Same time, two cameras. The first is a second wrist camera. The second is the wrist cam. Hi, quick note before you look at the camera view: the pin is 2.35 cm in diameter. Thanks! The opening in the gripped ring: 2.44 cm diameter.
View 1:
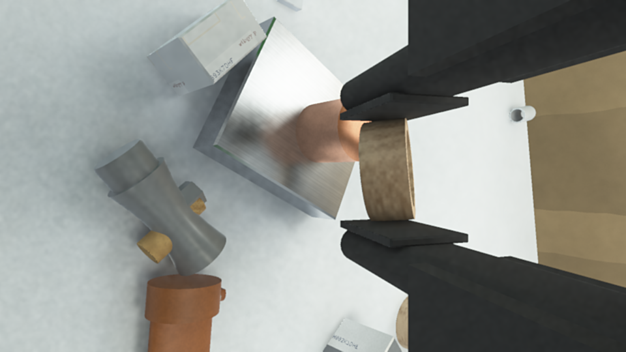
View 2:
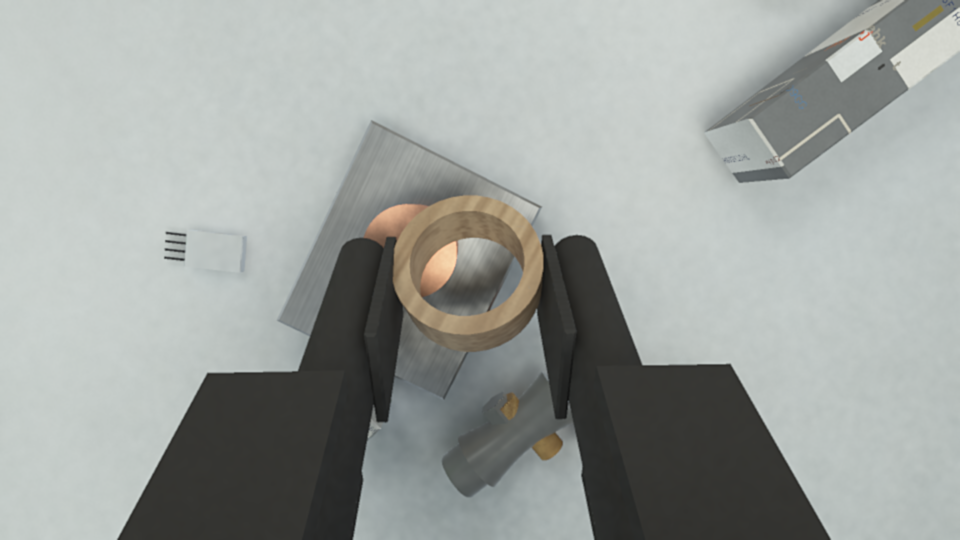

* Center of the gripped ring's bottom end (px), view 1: (368, 171)
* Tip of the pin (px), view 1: (360, 128)
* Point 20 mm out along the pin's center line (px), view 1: (408, 123)
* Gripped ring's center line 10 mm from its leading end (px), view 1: (399, 169)
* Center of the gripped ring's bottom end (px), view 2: (472, 285)
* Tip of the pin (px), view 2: (409, 252)
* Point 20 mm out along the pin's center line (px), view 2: (399, 259)
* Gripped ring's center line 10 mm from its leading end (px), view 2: (468, 267)
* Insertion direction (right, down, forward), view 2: [-0.02, -0.11, 0.99]
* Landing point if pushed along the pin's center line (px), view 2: (471, 279)
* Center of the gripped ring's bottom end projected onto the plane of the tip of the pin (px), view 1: (346, 171)

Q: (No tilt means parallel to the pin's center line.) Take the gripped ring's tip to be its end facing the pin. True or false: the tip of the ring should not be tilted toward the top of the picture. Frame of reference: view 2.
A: False

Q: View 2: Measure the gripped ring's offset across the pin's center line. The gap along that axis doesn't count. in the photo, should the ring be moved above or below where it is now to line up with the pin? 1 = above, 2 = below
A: 1

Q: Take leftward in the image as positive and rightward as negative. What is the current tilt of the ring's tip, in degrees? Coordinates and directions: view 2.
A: -5°
